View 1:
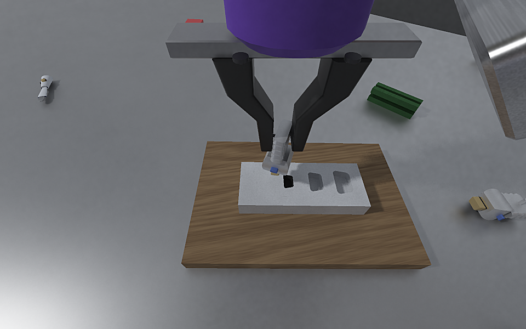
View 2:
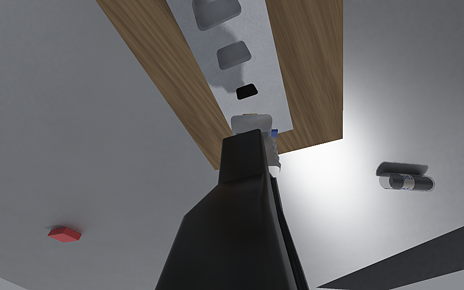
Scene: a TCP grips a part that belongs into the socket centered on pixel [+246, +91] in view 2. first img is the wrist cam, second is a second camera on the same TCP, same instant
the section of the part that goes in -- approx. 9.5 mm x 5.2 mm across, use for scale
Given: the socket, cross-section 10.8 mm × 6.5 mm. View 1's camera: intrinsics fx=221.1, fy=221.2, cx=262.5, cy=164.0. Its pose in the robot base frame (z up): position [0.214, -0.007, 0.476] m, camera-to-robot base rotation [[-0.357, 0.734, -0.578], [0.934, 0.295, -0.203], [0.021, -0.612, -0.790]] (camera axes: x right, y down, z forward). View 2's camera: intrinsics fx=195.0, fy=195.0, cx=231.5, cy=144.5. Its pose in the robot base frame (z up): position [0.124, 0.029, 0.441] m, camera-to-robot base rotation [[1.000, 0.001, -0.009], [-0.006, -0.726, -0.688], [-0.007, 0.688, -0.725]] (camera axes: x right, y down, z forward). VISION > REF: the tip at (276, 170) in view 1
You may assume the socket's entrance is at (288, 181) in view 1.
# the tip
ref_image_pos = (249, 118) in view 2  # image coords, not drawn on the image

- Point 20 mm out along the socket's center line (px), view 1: (292, 162)
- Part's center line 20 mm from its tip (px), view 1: (280, 149)
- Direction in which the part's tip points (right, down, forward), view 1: [-0.06, 0.61, 0.79]
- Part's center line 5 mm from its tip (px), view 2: (250, 123)
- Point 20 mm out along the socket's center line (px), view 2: (248, 114)
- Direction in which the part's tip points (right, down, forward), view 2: [0.02, -0.66, 0.75]
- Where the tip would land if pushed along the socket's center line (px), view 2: (248, 106)
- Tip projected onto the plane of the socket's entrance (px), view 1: (275, 179)
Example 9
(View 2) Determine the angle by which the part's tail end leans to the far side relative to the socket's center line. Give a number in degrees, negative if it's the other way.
-2
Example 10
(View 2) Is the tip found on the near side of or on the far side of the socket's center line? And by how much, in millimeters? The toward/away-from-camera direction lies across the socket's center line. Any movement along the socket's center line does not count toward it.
9 mm to the far side
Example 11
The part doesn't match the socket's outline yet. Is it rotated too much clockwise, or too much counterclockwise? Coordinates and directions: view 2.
It's rotated too much clockwise.
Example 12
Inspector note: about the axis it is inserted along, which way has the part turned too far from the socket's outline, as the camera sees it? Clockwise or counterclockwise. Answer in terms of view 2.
clockwise
